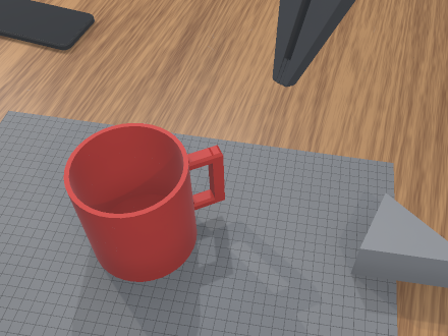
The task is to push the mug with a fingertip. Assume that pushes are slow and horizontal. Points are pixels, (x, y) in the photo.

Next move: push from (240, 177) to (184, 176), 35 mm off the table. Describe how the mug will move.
It slides, and turns counterclockwise by about 15° (seen from above).
